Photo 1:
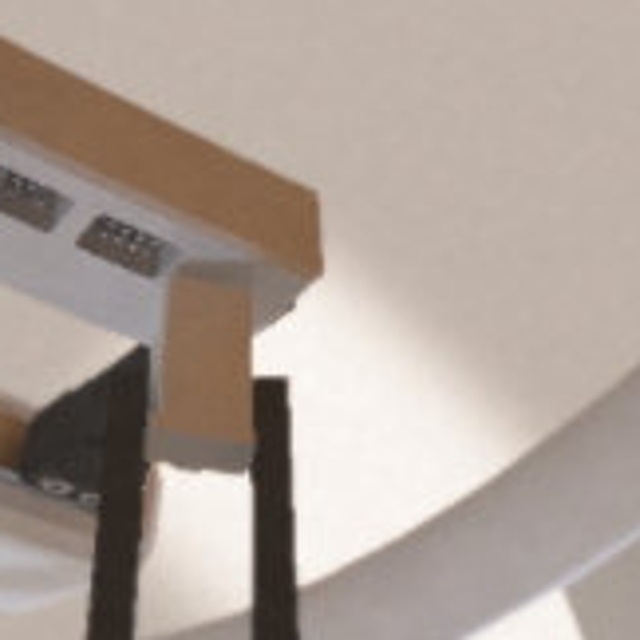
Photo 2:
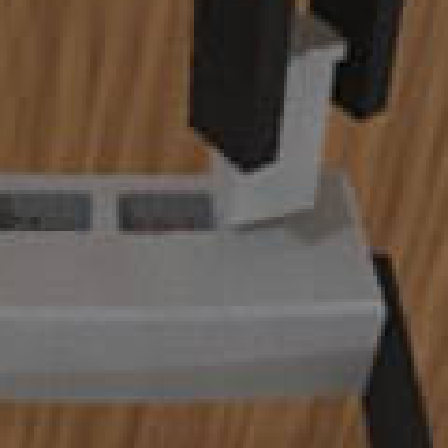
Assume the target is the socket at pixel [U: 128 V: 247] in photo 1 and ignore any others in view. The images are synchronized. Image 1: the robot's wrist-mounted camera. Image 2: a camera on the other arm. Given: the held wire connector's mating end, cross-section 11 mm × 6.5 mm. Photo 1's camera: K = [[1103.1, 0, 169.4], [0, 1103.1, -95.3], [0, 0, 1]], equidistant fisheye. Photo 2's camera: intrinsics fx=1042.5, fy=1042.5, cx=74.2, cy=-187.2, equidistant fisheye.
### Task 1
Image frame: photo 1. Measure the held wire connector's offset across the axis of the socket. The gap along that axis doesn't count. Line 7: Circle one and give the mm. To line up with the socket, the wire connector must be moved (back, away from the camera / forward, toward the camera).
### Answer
Forward, toward the camera, 6.0 mm
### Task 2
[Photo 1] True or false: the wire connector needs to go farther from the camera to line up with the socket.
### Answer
False
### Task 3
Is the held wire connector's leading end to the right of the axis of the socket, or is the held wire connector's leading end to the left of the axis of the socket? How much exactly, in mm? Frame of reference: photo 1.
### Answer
right, 9.5 mm
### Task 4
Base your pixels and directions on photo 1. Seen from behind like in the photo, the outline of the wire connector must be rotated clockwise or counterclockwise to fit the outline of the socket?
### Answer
clockwise
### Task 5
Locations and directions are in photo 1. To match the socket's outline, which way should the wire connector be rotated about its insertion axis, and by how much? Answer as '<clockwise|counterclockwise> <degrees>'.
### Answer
clockwise 16
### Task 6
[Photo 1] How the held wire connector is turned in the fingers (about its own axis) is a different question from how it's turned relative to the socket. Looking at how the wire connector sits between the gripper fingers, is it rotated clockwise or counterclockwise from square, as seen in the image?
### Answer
Clockwise
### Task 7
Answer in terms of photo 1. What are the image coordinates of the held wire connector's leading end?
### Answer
(203, 296)
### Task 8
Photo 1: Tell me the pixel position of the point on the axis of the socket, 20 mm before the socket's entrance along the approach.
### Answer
(114, 379)
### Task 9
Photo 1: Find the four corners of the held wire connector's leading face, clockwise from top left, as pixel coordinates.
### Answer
(167, 271), (253, 288), (237, 320), (153, 303)
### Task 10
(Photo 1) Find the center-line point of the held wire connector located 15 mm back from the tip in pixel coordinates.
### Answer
(200, 393)
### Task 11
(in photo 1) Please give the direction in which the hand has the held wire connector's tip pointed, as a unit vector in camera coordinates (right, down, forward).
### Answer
[0.04, -0.48, 0.87]
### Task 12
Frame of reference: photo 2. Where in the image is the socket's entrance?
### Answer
(166, 212)
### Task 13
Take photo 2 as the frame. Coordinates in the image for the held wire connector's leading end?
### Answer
(262, 201)
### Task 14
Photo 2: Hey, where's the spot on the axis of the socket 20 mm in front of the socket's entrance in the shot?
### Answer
(173, 76)
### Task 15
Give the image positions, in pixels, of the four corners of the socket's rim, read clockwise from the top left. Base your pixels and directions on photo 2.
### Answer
(117, 193), (212, 192), (217, 231), (117, 232)
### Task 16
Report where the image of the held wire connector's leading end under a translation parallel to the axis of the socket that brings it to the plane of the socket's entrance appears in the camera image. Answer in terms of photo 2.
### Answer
(260, 214)
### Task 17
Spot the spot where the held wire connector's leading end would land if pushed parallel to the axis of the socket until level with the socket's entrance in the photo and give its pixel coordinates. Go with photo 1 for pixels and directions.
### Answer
(203, 284)
